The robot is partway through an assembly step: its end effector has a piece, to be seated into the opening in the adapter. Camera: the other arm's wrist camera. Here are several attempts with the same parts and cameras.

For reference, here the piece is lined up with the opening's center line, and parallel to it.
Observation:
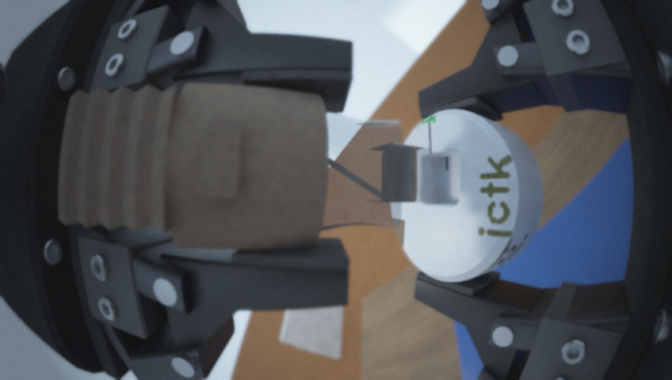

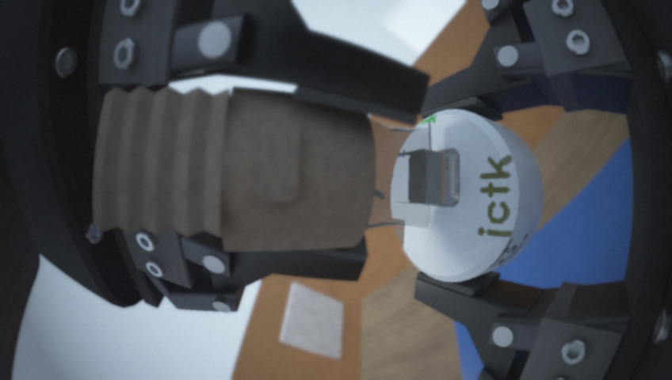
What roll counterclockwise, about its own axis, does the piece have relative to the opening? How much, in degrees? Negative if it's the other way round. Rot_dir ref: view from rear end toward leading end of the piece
0
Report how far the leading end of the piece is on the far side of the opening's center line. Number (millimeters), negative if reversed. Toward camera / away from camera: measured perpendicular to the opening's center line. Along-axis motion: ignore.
-0.2
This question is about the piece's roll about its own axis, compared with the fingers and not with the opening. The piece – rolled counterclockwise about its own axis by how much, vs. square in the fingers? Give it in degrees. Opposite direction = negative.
31
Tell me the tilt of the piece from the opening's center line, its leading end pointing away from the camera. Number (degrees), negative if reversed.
0
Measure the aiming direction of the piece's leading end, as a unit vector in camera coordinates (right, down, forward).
[0.92, 0.03, 0.38]

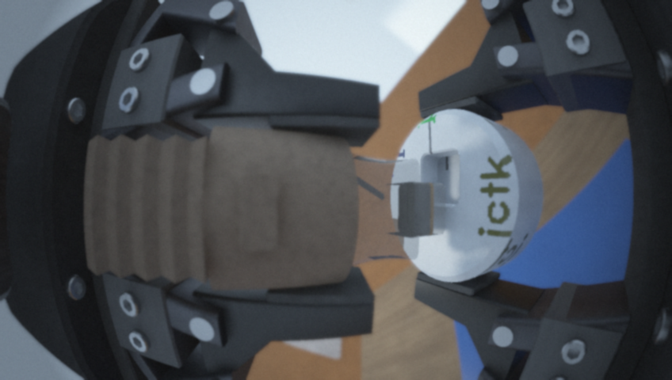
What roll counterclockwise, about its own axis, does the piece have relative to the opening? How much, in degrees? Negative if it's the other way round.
2
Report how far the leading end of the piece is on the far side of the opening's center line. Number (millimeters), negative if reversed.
0.4
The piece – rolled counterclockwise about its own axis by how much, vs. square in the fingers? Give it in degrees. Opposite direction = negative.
2
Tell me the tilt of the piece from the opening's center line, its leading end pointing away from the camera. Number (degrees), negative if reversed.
0
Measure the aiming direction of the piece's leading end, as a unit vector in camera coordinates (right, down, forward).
[0.92, 0.03, 0.38]

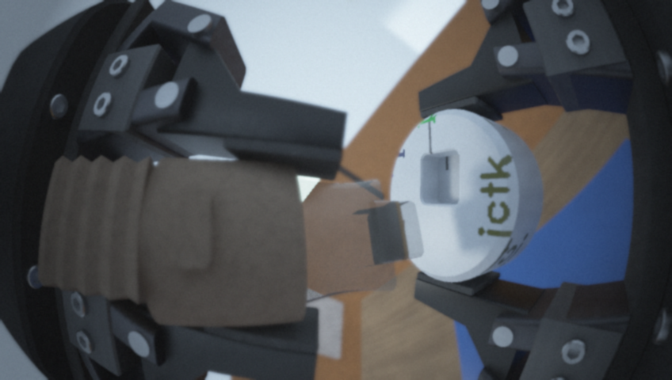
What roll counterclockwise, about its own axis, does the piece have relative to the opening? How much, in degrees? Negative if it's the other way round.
21
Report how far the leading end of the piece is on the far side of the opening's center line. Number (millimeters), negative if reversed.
-0.6
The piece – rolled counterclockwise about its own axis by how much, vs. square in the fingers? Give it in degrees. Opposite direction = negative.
16
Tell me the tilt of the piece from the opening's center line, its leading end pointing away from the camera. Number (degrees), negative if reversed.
0
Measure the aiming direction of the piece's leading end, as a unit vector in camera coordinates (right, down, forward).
[0.92, 0.03, 0.38]
